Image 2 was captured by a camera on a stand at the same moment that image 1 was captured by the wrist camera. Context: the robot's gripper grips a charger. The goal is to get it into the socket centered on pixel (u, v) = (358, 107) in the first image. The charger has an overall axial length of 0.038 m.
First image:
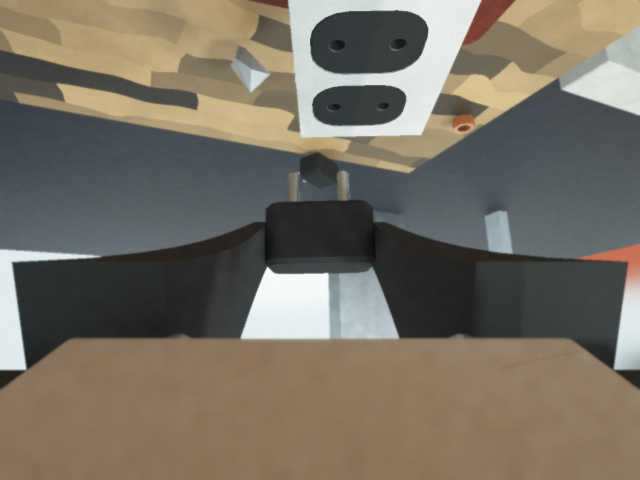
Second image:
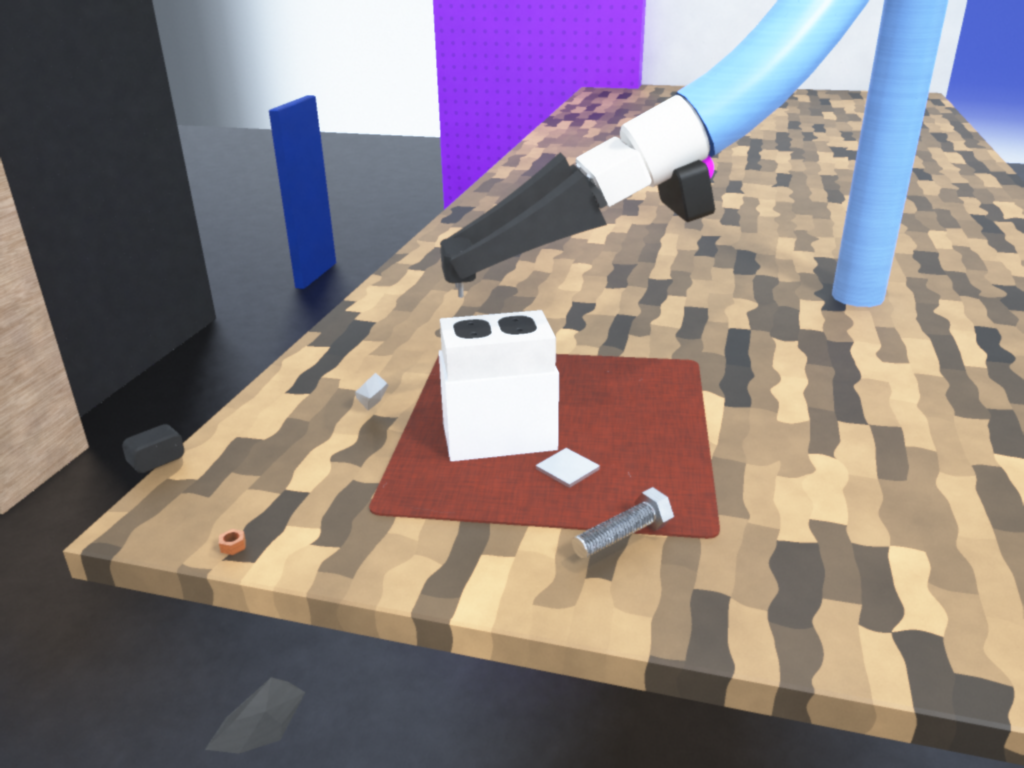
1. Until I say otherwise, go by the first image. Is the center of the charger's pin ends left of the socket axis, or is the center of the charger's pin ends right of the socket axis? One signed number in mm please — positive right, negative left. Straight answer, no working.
-17
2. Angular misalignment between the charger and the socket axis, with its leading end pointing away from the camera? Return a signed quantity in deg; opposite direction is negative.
0
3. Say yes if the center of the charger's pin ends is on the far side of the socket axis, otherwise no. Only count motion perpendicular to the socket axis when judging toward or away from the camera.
Yes
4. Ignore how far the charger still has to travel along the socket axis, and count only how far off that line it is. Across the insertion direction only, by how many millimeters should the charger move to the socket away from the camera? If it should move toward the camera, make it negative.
-6 mm
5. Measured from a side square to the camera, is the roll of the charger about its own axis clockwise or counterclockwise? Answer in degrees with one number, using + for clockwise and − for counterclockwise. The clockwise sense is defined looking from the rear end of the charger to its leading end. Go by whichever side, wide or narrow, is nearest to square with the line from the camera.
0
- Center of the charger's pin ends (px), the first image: (318, 173)
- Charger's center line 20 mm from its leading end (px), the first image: (319, 222)
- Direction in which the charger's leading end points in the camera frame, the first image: [-0.02, -0.97, 0.26]
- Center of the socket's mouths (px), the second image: (472, 328)
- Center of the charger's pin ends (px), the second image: (459, 292)
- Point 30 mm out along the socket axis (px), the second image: (470, 292)
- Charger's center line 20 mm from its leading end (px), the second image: (458, 267)
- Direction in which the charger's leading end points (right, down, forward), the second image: [0.02, 0.88, 0.48]
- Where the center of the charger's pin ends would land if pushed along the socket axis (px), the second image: (461, 320)
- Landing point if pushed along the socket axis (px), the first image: (316, 117)
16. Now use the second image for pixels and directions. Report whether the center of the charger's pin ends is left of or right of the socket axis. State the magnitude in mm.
9 mm left
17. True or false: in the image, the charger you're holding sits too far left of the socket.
True
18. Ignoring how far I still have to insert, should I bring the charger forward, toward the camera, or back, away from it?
I should bring it forward.
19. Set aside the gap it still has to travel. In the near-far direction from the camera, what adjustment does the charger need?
Move it nearer the camera.
